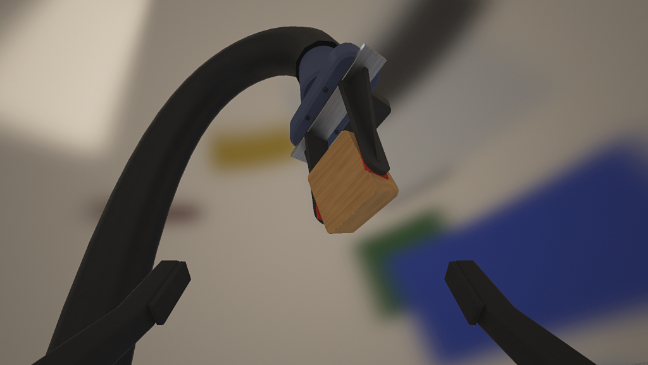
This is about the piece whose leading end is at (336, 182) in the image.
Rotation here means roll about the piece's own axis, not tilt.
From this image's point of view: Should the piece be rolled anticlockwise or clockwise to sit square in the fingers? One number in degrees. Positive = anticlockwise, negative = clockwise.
0

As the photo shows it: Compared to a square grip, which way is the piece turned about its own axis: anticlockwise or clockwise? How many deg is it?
0°

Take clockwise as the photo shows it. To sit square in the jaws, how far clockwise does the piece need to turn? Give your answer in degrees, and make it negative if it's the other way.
0
